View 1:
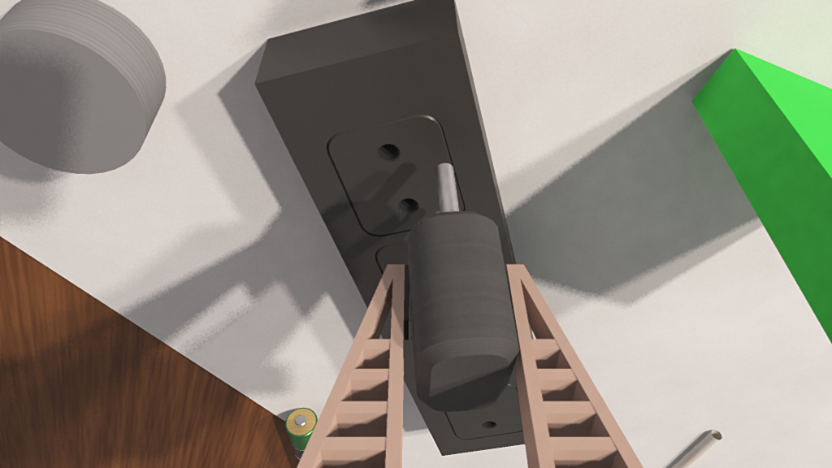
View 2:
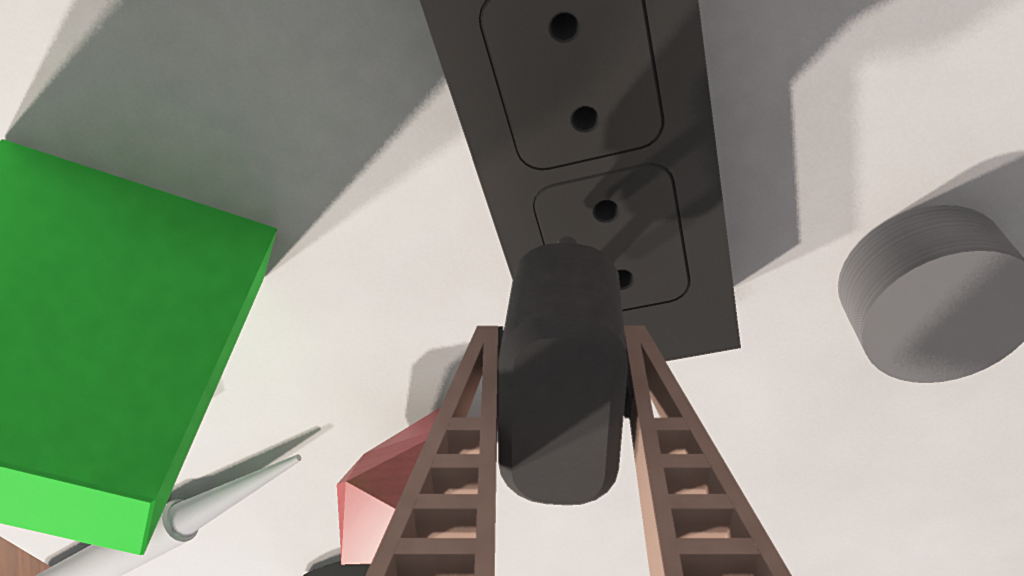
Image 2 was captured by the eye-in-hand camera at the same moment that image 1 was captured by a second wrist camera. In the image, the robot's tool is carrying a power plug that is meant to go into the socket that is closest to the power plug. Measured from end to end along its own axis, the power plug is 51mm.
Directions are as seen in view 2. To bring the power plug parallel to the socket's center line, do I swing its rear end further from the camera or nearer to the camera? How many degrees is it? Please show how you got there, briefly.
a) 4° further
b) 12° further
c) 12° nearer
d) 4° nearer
If it were straight, the power plug would be seen about 38° from end-on
It's seen about 26° from end-on
Its rear end leans 38 - 26 = 12° nearer to the camera, so its tip points further from the camera
Answer: b
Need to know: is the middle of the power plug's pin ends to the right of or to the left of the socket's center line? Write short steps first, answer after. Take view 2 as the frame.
Tip at (565, 285), socket at (614, 246)
Gap along the axis ≈ 9.3 mm
Pushed straight in, it lands at (563, 260)
Its miss has a component of 51.7 px to the left
Scale that way ≈ 4.51 px/mm
Offset = 51.7 / 4.51 = 11.5 mm
Answer: Left
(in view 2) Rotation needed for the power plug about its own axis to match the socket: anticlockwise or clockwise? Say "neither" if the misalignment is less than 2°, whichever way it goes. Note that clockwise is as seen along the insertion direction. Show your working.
Across its tip, its midline runs from (555, 285) to (575, 286)
Matched to the socket, that would run from (555, 287) to (574, 283)
So it's rolled about 15° clockwise
Answer: Anticlockwise
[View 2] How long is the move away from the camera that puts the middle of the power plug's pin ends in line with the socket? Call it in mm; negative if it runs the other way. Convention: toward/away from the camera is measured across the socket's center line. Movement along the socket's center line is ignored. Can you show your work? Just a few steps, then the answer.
View 2: tip at (565, 285), socket at (614, 246)
View 1: tip at (442, 191), socket at (398, 180)
Let g be the gap along the axis, d the offset away from view 2's camera, and s the offset to the right in view 2
s ≈ -11.5 mm
In view 2 it looks 6.8 mm out along the axis: 0.58 g + 0.82 d + 0.05 s = 6.8
In view 1 it looks 2.7 mm out along the axis: 0.64 g - 0.76 d + 0.12 s = 2.7
Solving: g = 9.3 mm, d = 2.4 mm
Answer: -2.4
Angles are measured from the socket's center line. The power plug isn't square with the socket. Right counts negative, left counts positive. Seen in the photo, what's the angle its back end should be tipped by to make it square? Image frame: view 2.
-2°
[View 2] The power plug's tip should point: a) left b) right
a
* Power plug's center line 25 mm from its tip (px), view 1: (452, 277)
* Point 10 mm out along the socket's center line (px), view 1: (398, 205)
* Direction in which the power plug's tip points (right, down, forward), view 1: [-0.08, -0.83, 0.56]
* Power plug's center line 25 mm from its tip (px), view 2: (563, 343)
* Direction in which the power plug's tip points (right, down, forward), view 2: [0.08, -0.44, 0.90]
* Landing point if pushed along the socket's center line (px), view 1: (440, 168)
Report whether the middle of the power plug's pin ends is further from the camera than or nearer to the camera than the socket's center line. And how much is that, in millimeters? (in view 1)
3.6 mm nearer
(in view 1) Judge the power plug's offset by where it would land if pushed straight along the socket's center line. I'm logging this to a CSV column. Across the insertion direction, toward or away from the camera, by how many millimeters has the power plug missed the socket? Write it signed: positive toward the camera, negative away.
3.6
